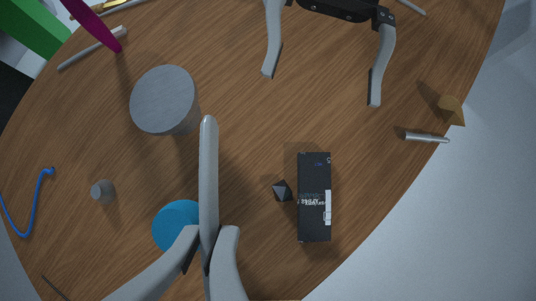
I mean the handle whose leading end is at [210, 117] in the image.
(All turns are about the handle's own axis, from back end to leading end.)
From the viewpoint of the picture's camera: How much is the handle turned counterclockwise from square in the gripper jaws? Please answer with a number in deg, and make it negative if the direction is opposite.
17
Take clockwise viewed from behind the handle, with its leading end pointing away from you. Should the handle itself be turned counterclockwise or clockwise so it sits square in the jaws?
Clockwise
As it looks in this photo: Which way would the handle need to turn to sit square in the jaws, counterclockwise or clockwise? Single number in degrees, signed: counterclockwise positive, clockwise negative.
-17
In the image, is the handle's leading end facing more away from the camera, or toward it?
Away
